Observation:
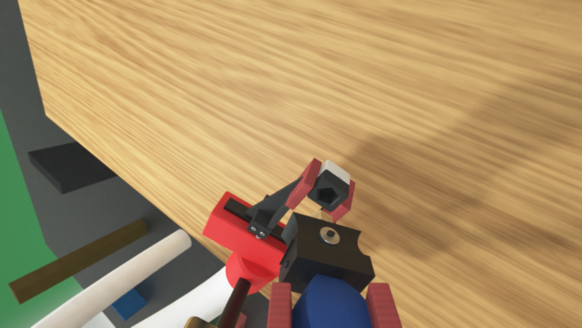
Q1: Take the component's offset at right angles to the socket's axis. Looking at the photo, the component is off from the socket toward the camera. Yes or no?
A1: Yes

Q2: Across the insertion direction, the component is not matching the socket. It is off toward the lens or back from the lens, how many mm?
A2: Toward the lens, 8.3 mm.

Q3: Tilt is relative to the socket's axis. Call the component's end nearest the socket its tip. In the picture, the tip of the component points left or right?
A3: left

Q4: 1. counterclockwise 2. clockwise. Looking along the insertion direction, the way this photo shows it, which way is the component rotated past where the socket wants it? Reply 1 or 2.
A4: 1

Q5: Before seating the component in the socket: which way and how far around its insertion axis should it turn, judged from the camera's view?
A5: clockwise 13.0°

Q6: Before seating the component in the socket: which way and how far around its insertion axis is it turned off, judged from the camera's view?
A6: counterclockwise 13.0°

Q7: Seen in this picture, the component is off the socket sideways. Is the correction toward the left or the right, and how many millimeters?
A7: Toward the right, 1.9 mm

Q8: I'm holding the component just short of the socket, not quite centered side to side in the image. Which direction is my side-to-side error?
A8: Leftward.
